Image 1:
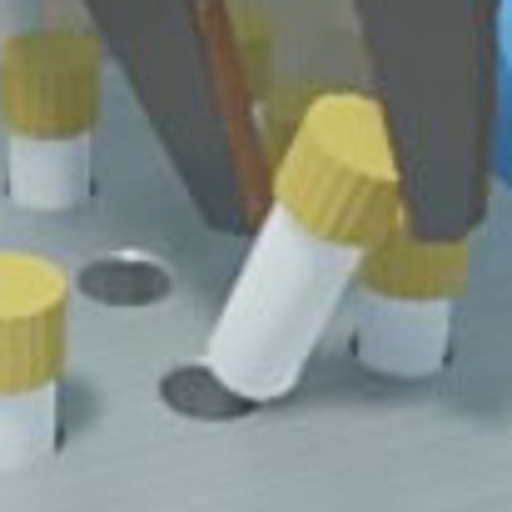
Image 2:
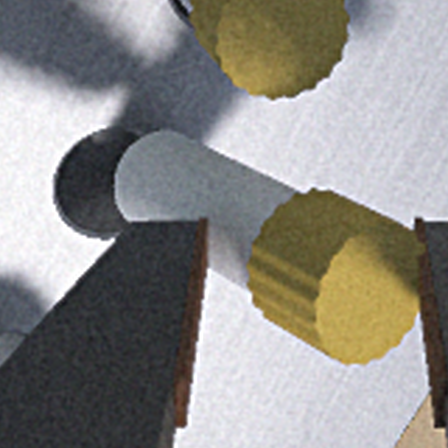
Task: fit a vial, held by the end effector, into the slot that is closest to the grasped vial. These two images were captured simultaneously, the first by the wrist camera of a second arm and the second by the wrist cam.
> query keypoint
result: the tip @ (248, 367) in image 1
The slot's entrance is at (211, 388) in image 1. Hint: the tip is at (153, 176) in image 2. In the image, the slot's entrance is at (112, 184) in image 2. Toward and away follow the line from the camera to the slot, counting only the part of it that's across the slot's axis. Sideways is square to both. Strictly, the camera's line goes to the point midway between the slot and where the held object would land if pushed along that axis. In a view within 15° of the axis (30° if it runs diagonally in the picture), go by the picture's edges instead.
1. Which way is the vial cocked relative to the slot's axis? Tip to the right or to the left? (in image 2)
left

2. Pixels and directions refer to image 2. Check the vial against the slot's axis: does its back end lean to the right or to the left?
right
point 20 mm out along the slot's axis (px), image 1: (219, 245)
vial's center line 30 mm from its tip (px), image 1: (342, 183)
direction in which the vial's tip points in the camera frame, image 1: [-0.28, 0.60, 0.75]
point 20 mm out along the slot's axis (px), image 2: (153, 263)
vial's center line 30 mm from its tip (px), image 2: (325, 268)
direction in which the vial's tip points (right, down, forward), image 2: [-0.62, -0.20, 0.76]
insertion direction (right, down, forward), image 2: [-0.32, -0.28, 0.90]
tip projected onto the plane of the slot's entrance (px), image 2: (145, 163)
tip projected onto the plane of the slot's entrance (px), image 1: (246, 392)
